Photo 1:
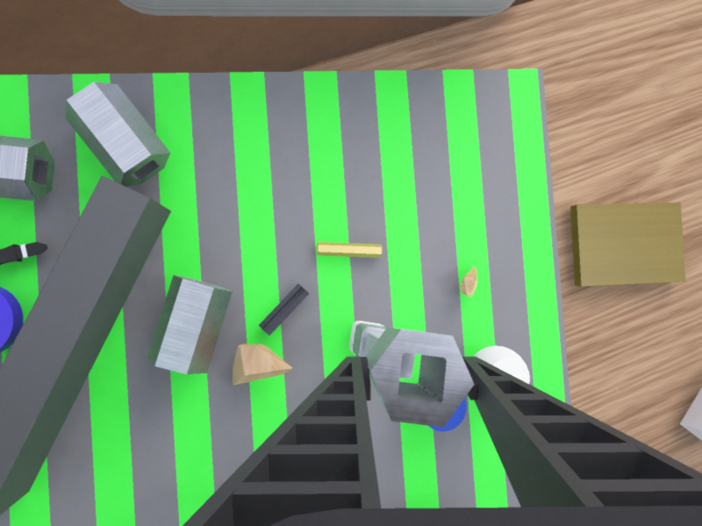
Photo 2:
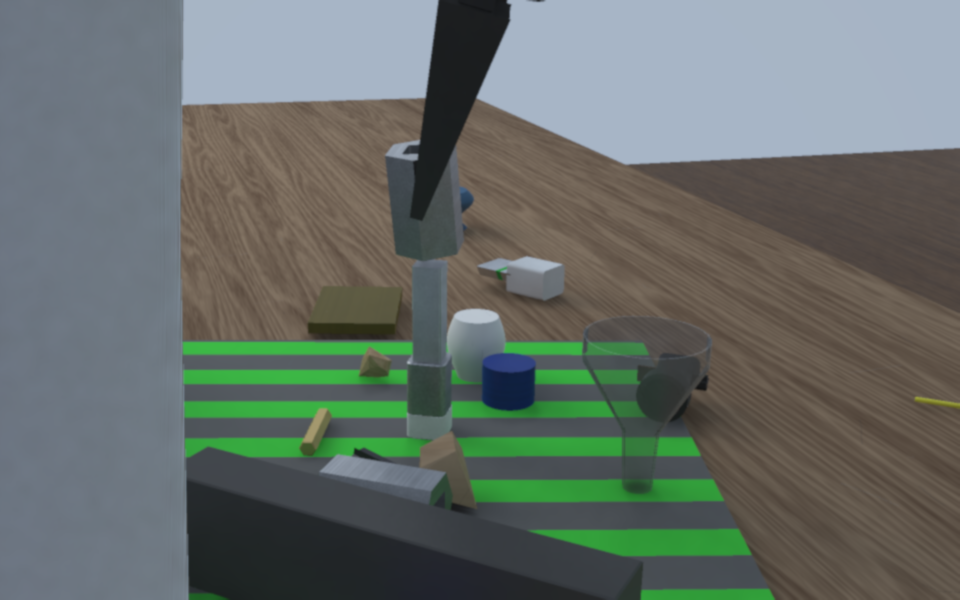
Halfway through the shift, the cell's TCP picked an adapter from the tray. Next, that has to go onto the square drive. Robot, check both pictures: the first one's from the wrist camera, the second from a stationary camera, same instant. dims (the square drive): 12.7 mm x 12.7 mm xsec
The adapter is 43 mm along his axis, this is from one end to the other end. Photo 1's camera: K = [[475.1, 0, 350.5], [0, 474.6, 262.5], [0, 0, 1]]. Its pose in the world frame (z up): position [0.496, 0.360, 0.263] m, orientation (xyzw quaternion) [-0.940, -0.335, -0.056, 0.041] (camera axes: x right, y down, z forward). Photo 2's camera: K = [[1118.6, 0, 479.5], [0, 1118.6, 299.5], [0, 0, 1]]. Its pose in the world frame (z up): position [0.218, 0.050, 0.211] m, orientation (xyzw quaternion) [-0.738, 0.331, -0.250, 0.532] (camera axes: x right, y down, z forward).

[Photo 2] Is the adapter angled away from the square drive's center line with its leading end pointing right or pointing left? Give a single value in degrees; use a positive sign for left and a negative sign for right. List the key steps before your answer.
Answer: Leading end at (430, 248)
10 mm back along its center line: (428, 225)
If it were straight, that would be at (430, 225)
The difference has a component of 2.1 px left
At about 2.39 px/mm, that's 2.1 / 2.39 = 0.9 mm
Its rear end leans asin(0.9 / 10) = 5° that way, so its leading end points right
Answer: -5
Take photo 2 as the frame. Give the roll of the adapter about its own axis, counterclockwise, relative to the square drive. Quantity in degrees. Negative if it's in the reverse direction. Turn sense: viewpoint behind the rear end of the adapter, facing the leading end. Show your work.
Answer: Across its leading end, its midline runs from (399, 248) to (460, 247)
Matched to the square drive, that would run from (400, 247) to (460, 248)
So it's rolled about 2° counterclockwise
Answer: 2
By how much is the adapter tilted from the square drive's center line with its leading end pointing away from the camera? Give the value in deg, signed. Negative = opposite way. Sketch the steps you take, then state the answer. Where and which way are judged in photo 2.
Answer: Leading end at (430, 248)
10 mm back along its center line: (428, 225)
If it were straight, that would be at (430, 225)
The difference has a component of 0.6 px toward the camera
At about 0.59 px/mm, that's 0.6 / 0.59 = 1.0 mm
Its rear end leans asin(1.0 / 10) = 6° that way, so its leading end points away from the camera
Answer: 6
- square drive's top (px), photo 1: (398, 361)
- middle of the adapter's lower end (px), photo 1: (402, 364)
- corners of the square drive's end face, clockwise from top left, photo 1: (385, 342), (416, 347), (411, 379), (380, 374)
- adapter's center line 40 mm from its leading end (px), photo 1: (420, 376)
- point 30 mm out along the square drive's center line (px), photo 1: (419, 375)
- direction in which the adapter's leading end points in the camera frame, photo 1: [-0.02, 0.12, 0.99]
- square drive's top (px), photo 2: (429, 263)
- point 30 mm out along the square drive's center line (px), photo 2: (430, 194)
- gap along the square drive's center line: 6.8 mm
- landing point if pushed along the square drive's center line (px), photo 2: (430, 263)
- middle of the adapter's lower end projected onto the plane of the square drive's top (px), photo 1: (398, 361)
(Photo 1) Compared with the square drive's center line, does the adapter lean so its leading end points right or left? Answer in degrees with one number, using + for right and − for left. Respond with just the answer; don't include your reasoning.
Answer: 6
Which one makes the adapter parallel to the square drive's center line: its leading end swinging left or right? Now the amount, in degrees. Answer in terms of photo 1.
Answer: left, 6°
